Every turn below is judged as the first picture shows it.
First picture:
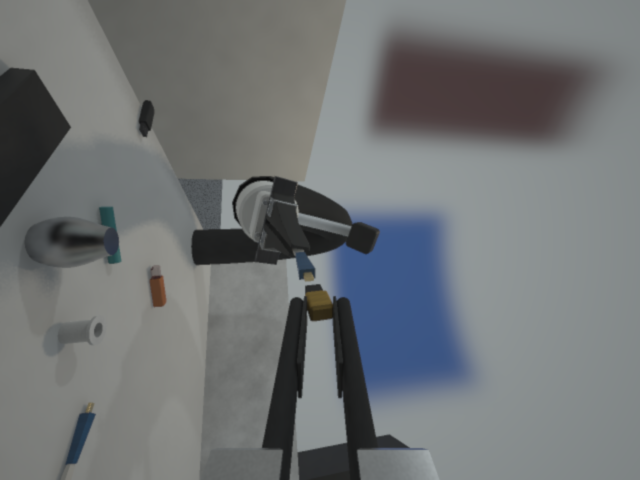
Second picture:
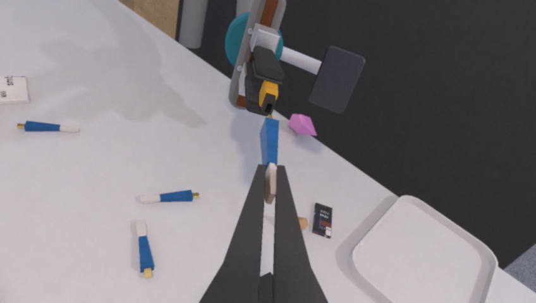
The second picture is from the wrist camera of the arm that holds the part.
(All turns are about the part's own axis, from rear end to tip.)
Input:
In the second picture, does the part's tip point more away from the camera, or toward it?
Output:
away
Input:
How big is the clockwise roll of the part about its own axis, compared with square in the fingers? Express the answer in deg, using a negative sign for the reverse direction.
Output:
-16.9
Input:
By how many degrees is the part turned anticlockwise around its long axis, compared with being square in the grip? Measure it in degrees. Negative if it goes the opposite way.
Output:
16.9
